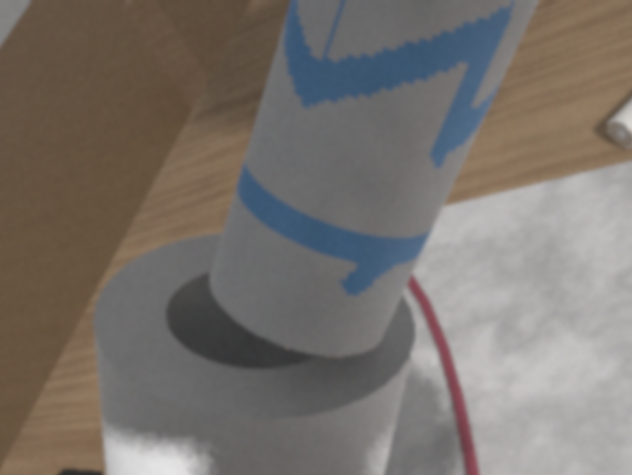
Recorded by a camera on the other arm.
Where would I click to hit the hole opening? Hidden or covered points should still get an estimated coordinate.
[253, 314]

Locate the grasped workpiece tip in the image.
[296, 306]

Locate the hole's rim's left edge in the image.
[166, 308]

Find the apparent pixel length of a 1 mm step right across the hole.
11.9

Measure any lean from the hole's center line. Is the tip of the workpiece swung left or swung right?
It's swung left.

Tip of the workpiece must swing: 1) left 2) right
2

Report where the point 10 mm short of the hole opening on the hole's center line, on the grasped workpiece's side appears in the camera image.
[261, 202]

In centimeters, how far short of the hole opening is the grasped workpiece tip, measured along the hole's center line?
0.33 cm

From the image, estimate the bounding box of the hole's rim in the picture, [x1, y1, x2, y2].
[165, 266, 341, 369]

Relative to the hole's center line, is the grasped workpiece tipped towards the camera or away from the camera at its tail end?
away

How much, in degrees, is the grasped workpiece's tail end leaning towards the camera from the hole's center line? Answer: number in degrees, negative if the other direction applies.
-5.3

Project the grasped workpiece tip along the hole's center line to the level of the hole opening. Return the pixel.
[292, 341]

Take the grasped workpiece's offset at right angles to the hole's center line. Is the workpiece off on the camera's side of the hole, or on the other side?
the camera's side

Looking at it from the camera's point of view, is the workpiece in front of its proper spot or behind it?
front
